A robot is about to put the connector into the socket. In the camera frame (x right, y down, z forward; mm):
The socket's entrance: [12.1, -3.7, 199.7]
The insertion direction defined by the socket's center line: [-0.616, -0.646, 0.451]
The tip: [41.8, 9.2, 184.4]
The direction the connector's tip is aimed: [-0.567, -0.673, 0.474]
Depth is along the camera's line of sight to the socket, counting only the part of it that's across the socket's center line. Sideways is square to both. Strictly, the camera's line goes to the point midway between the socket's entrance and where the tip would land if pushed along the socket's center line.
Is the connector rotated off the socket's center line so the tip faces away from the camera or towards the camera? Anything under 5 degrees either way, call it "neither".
neither
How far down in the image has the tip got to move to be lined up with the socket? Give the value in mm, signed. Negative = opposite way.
12.6
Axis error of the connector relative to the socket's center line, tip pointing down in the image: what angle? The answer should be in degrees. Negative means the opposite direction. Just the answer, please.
-3
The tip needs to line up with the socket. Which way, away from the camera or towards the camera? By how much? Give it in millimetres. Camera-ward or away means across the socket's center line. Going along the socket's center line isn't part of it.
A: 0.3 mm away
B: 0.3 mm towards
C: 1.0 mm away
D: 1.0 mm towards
D
